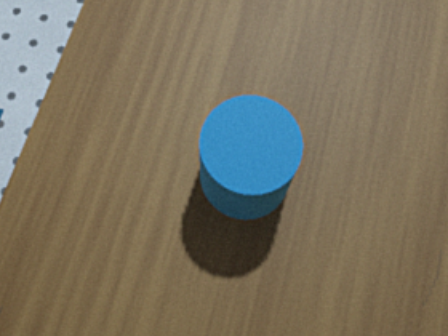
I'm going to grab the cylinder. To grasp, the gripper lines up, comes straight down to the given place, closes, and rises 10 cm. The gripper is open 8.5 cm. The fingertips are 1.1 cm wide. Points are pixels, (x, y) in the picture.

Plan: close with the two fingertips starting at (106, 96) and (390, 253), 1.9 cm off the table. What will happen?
It's held firmly, and lifts cleanly.
